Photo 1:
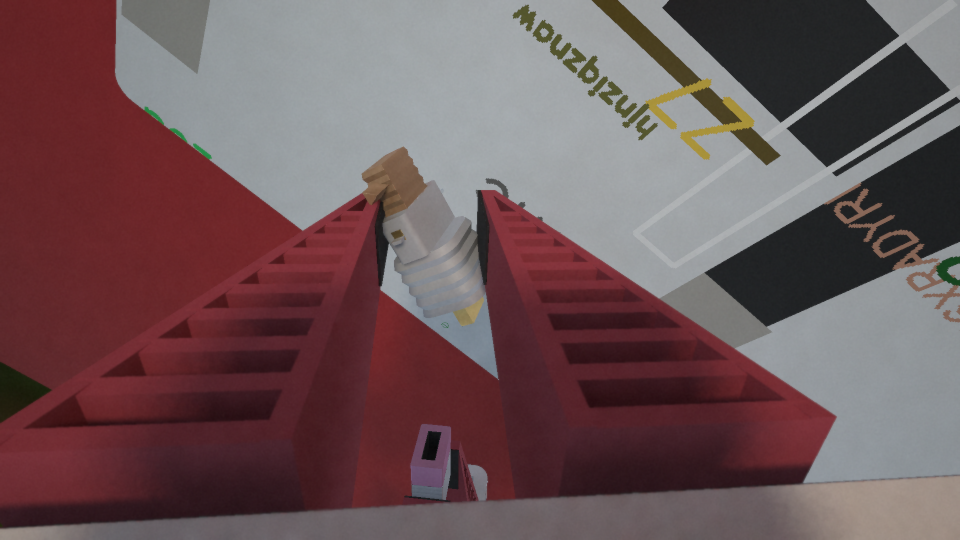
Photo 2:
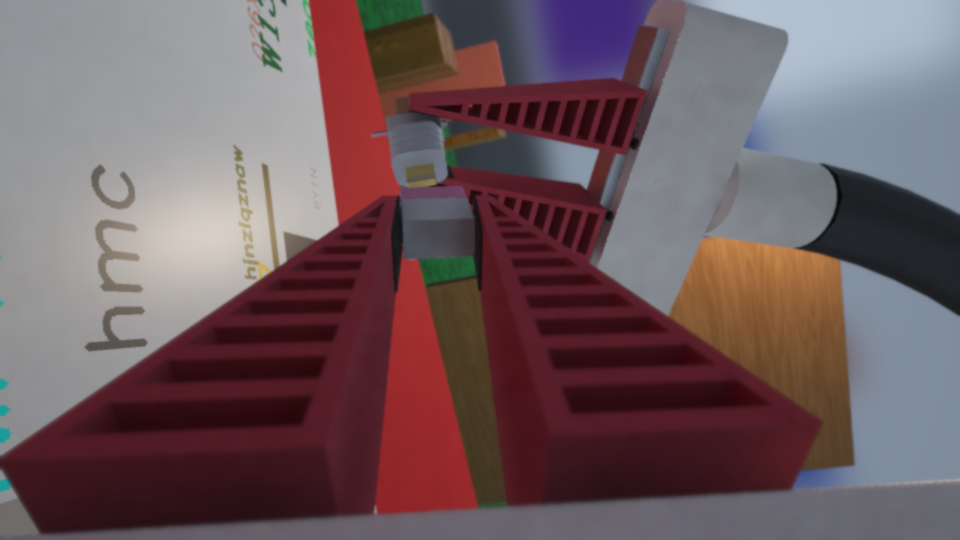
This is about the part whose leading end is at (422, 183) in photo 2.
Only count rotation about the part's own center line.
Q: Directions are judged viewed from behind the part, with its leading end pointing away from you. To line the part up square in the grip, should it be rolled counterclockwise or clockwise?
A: counterclockwise
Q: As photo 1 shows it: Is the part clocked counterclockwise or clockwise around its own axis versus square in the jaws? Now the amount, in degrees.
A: clockwise, 23 degrees
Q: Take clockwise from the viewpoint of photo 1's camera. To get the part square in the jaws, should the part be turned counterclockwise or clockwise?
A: counterclockwise
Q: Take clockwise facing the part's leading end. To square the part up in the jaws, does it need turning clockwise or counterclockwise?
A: clockwise
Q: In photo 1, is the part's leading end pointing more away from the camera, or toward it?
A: away
